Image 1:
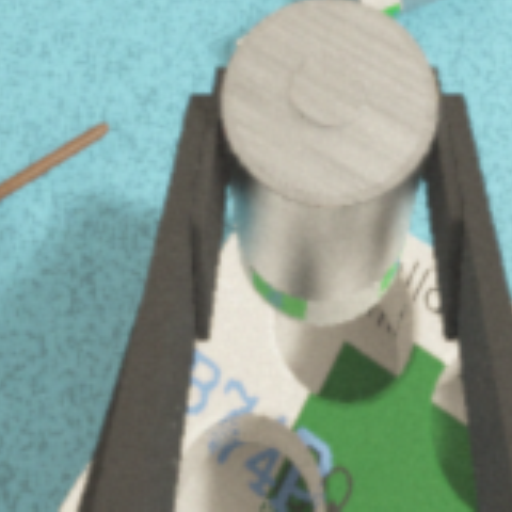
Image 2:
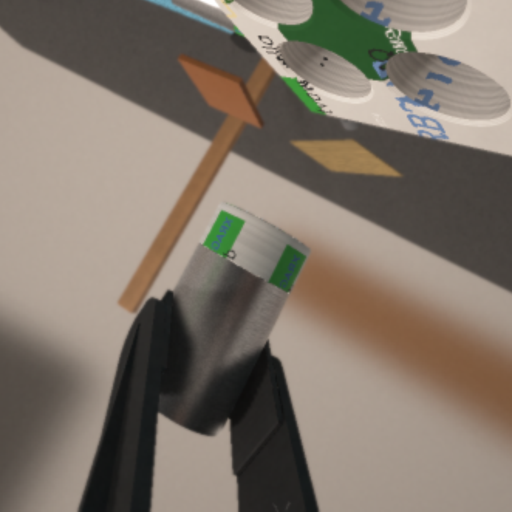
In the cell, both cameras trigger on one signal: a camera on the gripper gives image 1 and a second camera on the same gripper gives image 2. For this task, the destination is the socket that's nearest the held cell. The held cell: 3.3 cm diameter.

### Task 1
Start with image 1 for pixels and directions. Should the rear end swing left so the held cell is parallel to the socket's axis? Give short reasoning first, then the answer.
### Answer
Tip at (319, 230)
50 mm back along its center line: (327, 123)
If it were straight, that would be at (337, 125)
The difference has a component of 9.3 px left
At about 6.22 px/mm, that's 9.3 / 6.22 = 1.5 mm
Its rear end leans asin(1.5 / 50) = 2° that way, so its tip points right
=> No
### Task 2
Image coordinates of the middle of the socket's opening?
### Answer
(344, 316)
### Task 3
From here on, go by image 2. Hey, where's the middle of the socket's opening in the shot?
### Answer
(322, 73)
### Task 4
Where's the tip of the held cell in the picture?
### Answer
(265, 225)
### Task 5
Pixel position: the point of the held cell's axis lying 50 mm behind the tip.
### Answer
(191, 368)
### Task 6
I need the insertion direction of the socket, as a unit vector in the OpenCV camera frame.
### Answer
[0.51, -0.84, 0.18]
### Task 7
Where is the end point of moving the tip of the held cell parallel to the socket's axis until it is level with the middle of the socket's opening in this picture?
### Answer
(340, 88)
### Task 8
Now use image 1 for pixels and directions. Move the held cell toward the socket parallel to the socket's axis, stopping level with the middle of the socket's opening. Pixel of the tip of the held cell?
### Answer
(307, 307)
